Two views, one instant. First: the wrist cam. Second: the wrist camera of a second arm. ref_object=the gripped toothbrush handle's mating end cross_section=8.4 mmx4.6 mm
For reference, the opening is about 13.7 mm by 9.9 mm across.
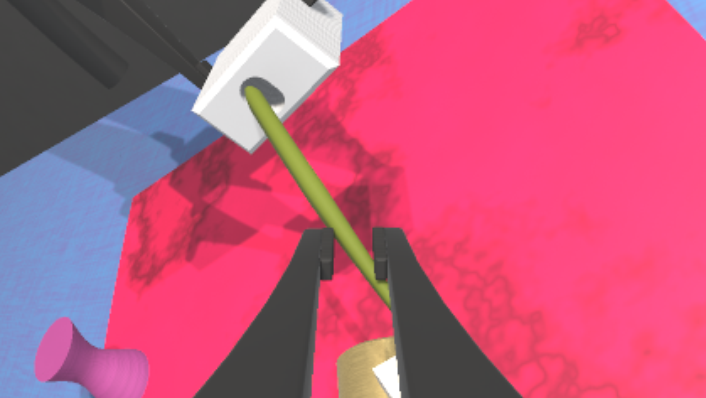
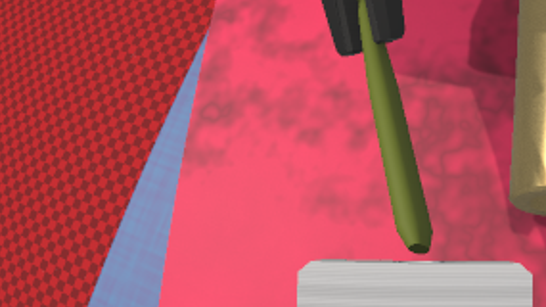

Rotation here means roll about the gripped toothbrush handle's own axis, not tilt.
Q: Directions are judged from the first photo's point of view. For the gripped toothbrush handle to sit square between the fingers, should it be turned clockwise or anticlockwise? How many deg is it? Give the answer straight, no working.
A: clockwise, 9°
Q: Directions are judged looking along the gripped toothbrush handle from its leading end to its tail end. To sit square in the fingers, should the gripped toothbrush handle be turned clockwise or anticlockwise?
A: anticlockwise
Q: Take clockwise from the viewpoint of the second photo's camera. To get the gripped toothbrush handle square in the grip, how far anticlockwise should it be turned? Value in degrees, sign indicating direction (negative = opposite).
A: 9
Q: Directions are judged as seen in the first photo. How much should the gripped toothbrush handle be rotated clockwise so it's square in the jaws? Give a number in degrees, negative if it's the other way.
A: 9
